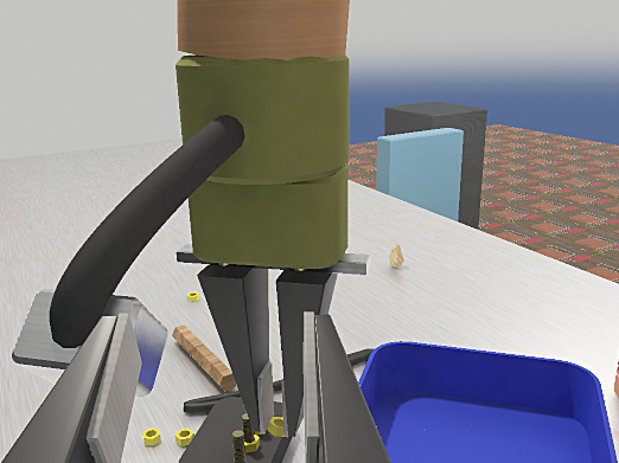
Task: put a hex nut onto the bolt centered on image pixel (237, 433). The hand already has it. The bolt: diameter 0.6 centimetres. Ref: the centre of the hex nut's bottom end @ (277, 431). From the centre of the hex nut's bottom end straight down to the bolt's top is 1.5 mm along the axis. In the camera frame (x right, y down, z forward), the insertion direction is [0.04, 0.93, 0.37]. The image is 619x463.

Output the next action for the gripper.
Swing the hex nut's upper end 15 degrees left, pivoting on its lower end. Shift the hex nut 20.1 mm left and 3.1 mm farther from the camera. Then slide it straight on.
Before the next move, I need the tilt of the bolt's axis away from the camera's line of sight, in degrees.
54 degrees
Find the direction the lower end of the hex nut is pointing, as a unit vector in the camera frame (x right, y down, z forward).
[-0.23, 0.92, 0.31]
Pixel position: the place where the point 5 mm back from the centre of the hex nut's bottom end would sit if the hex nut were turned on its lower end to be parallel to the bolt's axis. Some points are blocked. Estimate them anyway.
(277, 422)
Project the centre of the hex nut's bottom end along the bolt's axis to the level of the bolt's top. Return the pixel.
(277, 433)
